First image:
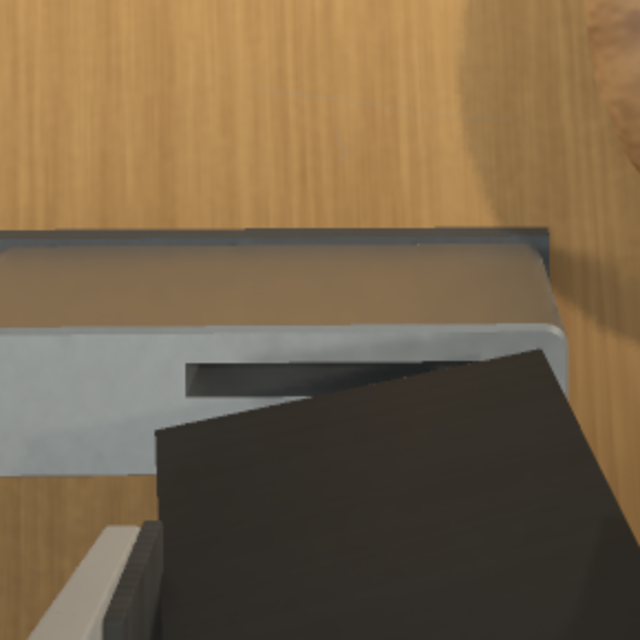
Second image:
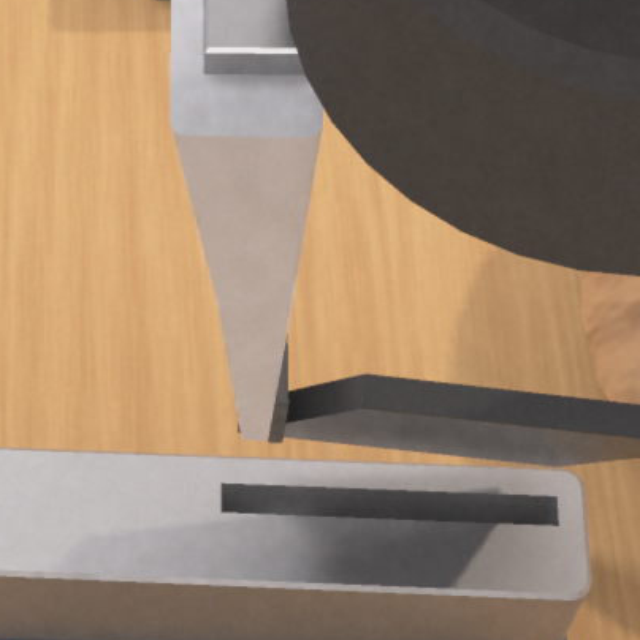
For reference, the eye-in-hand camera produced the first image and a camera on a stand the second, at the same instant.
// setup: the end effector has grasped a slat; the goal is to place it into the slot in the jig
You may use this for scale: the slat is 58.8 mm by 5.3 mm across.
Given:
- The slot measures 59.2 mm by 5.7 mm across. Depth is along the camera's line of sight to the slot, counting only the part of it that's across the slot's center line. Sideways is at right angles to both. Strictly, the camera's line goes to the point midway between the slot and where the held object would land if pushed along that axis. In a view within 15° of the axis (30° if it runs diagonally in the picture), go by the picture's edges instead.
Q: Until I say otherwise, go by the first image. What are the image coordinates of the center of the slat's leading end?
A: (358, 399)
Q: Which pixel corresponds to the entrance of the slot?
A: (362, 379)
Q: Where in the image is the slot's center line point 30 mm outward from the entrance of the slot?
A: (352, 500)
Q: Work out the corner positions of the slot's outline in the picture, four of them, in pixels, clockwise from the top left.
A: (185, 363), (539, 360), (539, 394), (185, 397)
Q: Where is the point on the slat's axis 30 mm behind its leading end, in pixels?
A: (413, 606)
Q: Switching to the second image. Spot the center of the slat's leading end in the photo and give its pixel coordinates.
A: (399, 434)
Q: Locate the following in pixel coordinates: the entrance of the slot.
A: (388, 504)
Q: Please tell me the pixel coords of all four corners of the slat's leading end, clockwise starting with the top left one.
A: (239, 401), (558, 436), (556, 467), (237, 432)
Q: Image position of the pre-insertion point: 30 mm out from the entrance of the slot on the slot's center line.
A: (409, 436)
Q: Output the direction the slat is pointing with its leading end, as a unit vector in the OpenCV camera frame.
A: [-0.18, 0.15, 0.97]
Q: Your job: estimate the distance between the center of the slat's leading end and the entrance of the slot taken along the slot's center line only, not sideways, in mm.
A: 16.7 mm
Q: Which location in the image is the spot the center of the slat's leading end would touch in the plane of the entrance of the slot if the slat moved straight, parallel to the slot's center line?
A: (388, 472)
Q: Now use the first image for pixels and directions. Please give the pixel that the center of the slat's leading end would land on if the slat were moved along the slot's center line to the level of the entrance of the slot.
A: (364, 342)
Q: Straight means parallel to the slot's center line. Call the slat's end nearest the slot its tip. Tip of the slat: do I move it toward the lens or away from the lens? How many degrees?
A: Away from the lens, 18°
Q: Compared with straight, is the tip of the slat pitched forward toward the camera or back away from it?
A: The tip is pitched forward toward the camera.
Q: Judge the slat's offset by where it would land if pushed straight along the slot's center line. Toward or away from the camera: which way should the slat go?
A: Away from the camera
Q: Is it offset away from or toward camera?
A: Toward
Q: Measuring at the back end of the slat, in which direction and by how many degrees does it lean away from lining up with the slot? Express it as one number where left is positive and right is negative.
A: -17°
